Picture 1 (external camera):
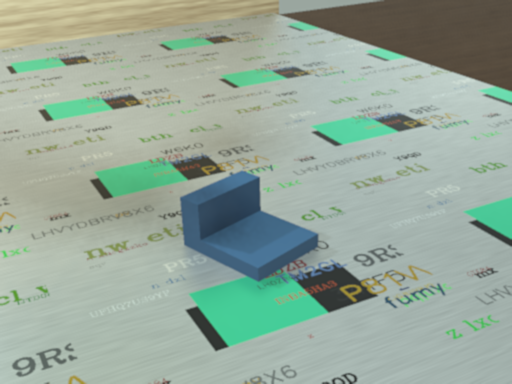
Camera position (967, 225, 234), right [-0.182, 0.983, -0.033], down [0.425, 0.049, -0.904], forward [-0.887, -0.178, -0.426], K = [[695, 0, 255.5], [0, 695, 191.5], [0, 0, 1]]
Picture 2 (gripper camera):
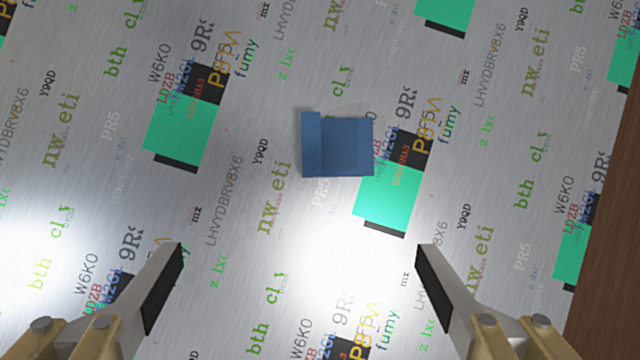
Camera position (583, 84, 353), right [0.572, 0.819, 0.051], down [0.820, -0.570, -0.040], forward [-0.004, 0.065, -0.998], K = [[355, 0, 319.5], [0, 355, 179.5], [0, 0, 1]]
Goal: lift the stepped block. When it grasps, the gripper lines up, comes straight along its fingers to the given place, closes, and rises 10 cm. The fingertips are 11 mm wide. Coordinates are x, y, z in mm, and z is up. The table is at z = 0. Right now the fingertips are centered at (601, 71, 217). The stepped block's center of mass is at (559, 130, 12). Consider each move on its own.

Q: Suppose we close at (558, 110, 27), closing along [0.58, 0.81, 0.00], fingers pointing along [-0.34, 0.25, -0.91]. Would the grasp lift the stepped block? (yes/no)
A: yes

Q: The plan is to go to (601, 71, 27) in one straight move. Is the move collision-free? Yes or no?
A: Yes

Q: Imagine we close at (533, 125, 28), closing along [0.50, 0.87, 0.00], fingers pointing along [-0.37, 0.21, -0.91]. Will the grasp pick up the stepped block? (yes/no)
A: yes

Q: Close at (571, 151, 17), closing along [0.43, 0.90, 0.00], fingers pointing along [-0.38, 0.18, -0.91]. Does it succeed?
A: No.

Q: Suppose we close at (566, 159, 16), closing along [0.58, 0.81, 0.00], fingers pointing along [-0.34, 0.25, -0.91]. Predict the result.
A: A finger hits the stepped block on the way in.
